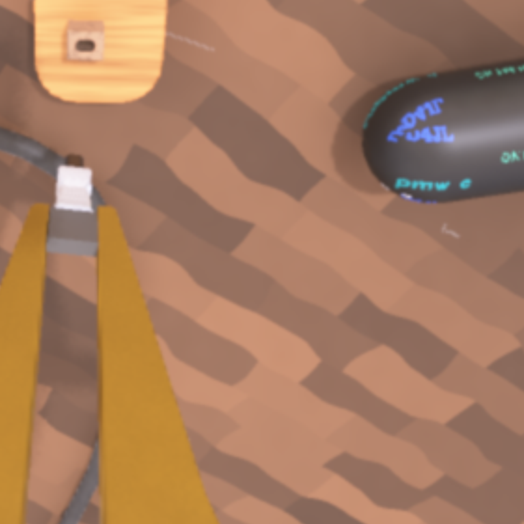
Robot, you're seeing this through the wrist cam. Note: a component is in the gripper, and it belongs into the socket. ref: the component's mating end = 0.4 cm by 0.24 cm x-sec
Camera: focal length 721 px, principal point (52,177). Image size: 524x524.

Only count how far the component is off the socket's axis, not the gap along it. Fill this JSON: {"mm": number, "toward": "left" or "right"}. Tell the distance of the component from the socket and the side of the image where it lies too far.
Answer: {"mm": 2.0, "toward": "left"}
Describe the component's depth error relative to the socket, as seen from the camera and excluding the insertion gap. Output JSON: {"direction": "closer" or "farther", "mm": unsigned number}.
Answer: {"direction": "farther", "mm": 20.0}
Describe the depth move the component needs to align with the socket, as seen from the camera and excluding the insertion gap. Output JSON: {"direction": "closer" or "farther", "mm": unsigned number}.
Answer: {"direction": "closer", "mm": 20.0}
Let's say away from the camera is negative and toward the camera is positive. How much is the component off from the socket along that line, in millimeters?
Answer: -20.0 mm
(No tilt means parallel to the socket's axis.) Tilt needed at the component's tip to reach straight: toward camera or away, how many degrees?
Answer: Toward, 5°
